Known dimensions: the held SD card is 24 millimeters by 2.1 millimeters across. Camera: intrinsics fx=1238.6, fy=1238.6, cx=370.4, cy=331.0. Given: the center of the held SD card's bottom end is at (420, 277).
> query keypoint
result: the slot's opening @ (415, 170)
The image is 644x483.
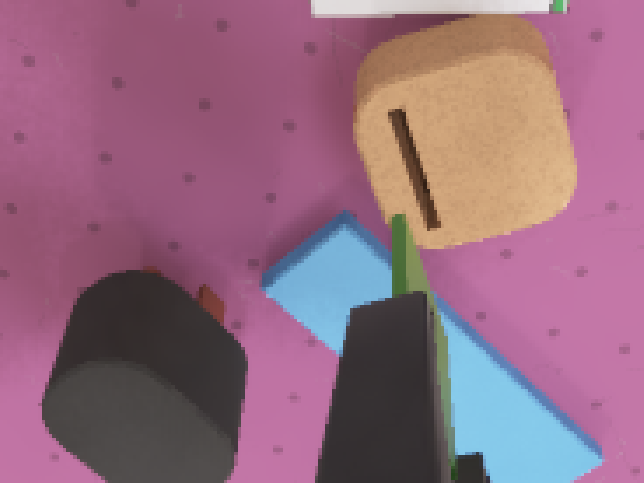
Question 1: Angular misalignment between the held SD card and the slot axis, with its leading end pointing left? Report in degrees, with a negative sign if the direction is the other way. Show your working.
Leading end at (420, 277)
10 mm back along its center line: (422, 317)
If it were straight, that would be at (422, 317)
The difference has a component of 0.0 px right
At about 6.9 px/mm, that's 0.0 / 6.9 = 0.0 mm
Its back end leans asin(0.0 / 10) = 0° that way
Answer: 0
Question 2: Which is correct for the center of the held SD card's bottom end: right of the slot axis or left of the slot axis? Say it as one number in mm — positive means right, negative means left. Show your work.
Leading end at (420, 277), slot at (415, 170)
Gap along the axis ≈ 31.9 mm
Pushed straight in, it lands at (415, 171)
Its miss has a component of 0.4 px left
Scale that way ≈ 5.82 px/mm
Offset = 0.4 / 5.82 = 0.1 mm
Answer: -0.1
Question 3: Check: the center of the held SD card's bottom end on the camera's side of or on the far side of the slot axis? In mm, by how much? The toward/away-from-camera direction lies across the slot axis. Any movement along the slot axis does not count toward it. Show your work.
Leading end at (420, 277), slot at (415, 170)
Gap along the axis ≈ 31.9 mm
Pushed straight in, it lands at (415, 171)
Its miss has a component of 0.8 px away from the camera
Scale that way ≈ 5.08 px/mm
Offset = 0.8 / 5.08 = 0.2 mm
Answer: Far side, 0.2 mm
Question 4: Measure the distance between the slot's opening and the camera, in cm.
21.5 cm
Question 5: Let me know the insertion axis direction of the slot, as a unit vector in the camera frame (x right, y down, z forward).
[0.01, -0.61, 0.80]
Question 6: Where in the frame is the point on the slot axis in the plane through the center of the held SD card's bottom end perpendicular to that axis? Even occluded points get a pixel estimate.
(420, 276)
